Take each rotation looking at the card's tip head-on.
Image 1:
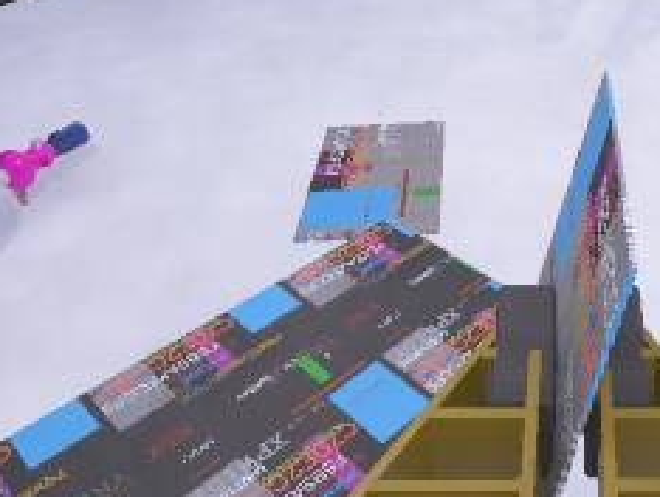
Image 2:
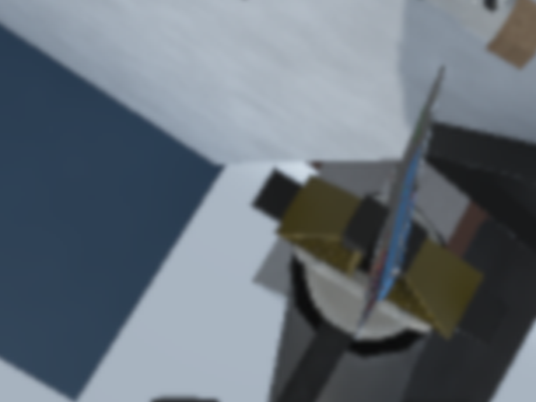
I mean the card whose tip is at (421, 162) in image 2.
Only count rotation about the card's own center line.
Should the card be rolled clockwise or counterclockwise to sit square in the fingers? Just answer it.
clockwise

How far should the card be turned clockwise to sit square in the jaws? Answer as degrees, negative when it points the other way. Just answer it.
16
